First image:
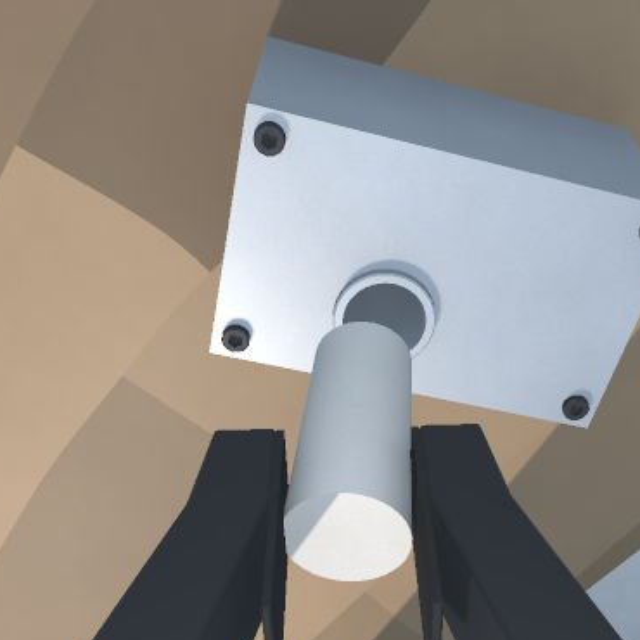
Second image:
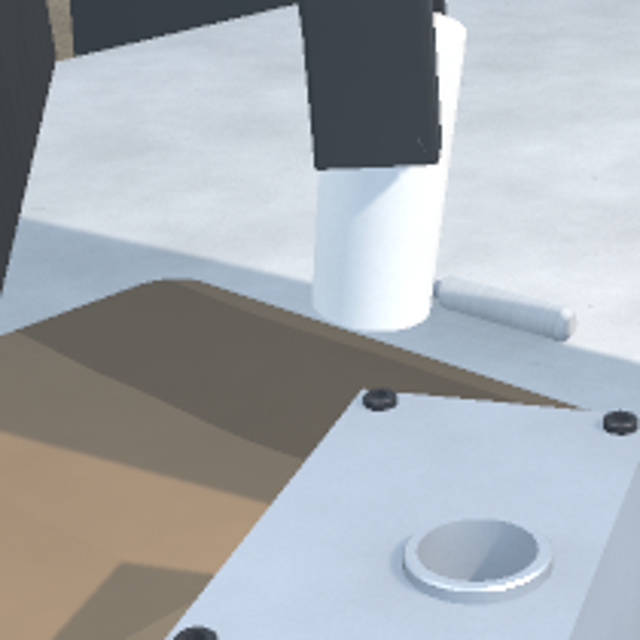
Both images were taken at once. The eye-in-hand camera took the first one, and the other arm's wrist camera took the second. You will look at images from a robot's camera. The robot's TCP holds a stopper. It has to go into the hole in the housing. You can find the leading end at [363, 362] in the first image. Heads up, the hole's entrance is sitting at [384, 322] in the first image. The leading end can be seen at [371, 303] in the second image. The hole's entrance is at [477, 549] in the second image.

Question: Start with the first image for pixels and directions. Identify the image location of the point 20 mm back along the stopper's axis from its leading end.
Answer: [356, 436]
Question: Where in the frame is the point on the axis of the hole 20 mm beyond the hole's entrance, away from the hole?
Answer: [387, 366]
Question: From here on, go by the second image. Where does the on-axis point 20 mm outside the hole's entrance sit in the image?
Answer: [473, 430]
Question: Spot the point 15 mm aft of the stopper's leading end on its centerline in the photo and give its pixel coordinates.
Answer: [379, 209]
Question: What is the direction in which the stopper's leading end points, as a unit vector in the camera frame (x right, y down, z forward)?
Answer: [-0.10, 0.95, 0.30]
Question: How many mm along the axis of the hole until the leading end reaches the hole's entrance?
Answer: 43 mm
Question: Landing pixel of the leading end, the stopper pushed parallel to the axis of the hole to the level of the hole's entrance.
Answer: [382, 567]
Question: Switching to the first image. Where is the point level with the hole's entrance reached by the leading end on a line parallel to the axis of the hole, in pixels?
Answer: [360, 262]
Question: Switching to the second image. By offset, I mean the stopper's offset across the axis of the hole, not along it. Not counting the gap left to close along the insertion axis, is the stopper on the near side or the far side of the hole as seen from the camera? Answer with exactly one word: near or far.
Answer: near
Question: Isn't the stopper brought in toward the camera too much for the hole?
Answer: Yes
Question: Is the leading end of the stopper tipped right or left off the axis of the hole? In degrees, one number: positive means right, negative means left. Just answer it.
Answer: -7
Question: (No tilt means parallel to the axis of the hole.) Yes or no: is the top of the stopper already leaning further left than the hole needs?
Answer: no
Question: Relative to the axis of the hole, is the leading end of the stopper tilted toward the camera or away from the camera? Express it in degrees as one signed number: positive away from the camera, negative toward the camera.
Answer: 5
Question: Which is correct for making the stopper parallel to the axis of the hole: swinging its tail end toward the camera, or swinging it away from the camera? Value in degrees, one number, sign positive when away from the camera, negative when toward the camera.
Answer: 5
